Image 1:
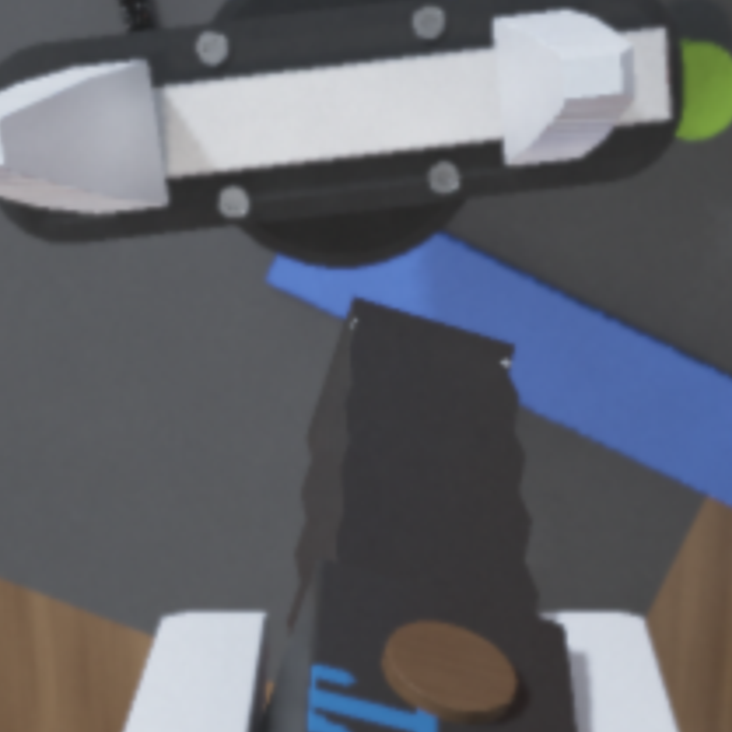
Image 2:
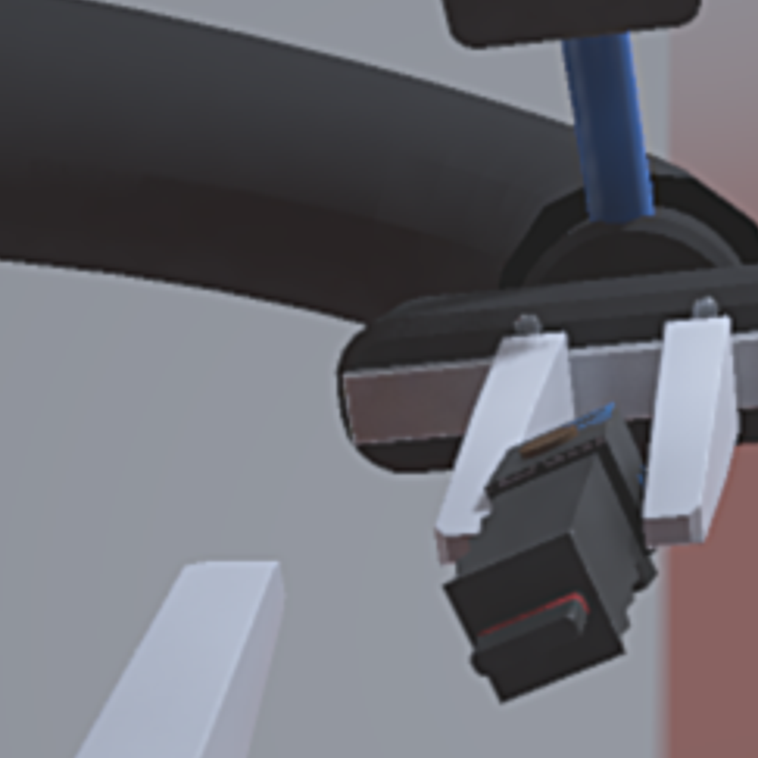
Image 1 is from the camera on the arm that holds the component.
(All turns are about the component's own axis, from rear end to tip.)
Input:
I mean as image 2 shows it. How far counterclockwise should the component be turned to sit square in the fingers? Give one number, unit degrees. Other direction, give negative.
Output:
-18
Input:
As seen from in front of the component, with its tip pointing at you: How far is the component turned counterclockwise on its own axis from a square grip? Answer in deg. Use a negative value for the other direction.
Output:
+18
